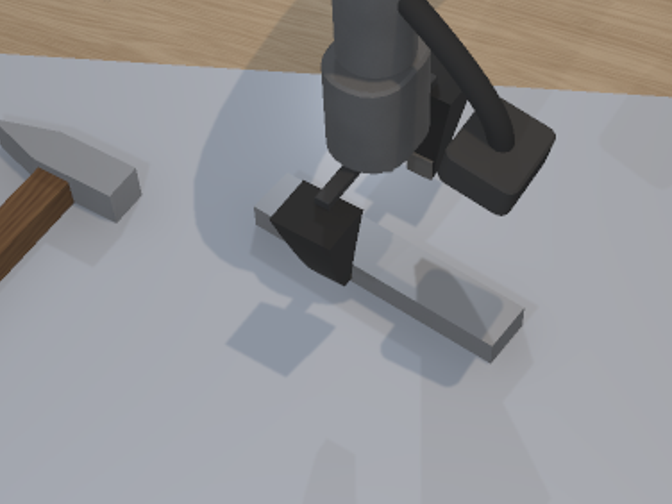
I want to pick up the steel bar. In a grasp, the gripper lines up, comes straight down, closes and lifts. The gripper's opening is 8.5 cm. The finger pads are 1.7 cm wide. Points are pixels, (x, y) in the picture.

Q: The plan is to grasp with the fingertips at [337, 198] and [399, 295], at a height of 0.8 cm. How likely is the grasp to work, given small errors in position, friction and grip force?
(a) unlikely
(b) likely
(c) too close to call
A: a
